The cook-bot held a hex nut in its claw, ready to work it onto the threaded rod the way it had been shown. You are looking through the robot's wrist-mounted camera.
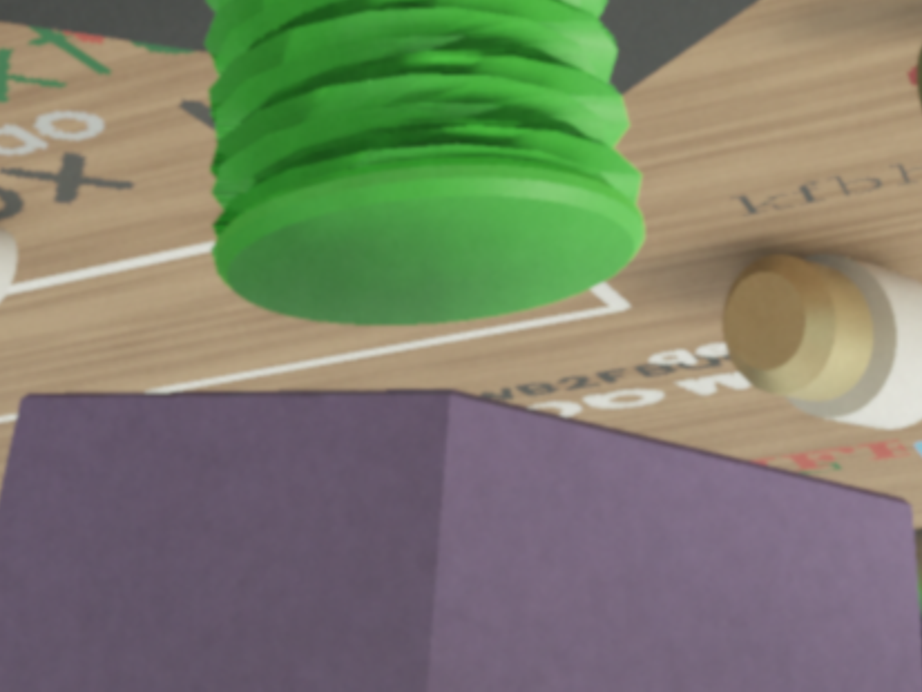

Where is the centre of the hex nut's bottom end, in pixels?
(449, 484)

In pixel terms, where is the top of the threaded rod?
(429, 268)

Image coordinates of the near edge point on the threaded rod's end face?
(423, 197)

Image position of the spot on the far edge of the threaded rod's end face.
(435, 324)

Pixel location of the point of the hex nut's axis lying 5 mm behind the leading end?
(441, 596)

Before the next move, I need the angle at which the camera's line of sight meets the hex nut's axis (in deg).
81

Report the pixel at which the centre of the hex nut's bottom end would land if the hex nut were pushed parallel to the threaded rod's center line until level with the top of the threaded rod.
(429, 267)

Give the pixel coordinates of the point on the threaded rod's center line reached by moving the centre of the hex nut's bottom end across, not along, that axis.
(449, 484)

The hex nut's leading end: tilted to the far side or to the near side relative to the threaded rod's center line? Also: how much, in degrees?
1° to the near side

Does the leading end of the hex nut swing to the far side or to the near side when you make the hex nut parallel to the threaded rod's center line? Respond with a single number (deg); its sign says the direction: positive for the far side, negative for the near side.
1

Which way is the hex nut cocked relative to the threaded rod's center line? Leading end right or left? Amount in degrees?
10° right

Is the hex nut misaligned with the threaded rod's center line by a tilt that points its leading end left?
No

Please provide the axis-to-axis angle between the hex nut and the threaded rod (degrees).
10
